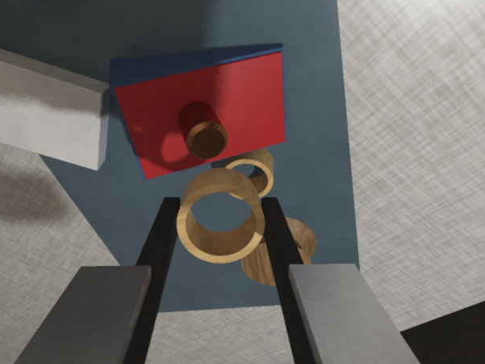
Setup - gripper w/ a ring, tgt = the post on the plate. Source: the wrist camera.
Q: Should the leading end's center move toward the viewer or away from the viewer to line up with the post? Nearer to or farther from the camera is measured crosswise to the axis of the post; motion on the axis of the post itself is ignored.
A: toward
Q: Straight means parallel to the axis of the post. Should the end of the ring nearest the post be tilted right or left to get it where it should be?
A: left
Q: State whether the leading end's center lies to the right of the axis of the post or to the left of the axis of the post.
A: left
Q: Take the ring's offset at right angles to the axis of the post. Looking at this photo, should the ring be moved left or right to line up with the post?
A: It should be moved right.
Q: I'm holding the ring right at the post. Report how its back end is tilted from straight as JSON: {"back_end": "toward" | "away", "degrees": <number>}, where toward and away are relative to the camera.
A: {"back_end": "toward", "degrees": 20}
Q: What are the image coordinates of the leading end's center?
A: [221, 204]
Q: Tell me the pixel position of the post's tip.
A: [208, 143]
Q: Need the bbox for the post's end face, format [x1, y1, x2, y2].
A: [191, 127, 224, 158]
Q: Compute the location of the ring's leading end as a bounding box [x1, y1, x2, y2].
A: [182, 167, 259, 238]
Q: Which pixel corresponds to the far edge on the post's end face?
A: [213, 156]
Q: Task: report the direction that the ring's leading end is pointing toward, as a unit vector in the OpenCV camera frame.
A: [-0.05, -0.31, 0.95]
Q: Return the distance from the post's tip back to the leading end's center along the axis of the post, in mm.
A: 24
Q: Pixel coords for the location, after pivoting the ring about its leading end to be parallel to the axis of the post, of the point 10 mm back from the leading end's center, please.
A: [227, 219]
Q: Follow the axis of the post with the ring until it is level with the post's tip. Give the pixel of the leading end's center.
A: [207, 172]
